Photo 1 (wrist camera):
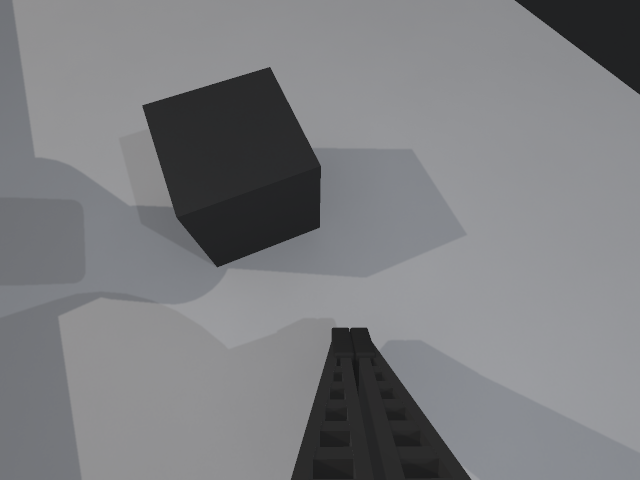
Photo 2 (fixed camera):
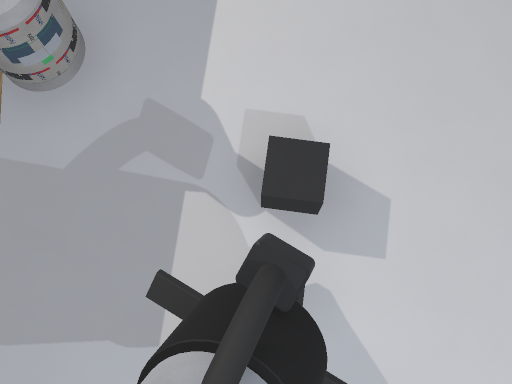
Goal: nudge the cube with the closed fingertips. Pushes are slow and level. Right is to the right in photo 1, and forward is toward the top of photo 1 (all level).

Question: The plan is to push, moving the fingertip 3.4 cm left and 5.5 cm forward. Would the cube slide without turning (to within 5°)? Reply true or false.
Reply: true

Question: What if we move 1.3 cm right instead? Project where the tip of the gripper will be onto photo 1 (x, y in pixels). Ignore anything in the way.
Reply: [390, 354]
